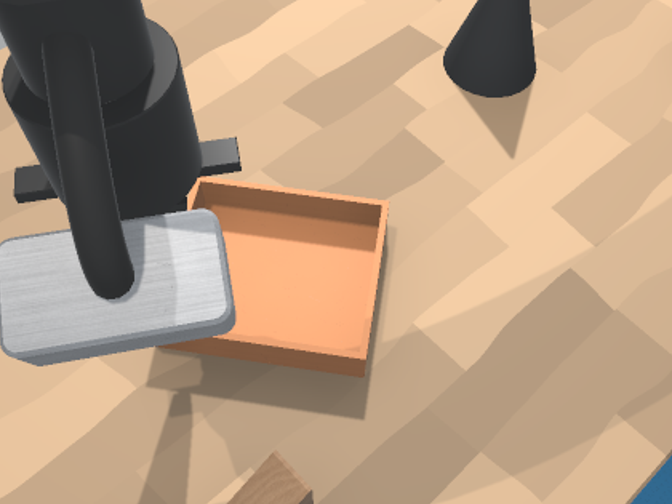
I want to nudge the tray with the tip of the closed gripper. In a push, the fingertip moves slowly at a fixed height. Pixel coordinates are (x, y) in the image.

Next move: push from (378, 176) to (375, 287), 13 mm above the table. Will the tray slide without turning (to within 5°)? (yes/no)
no
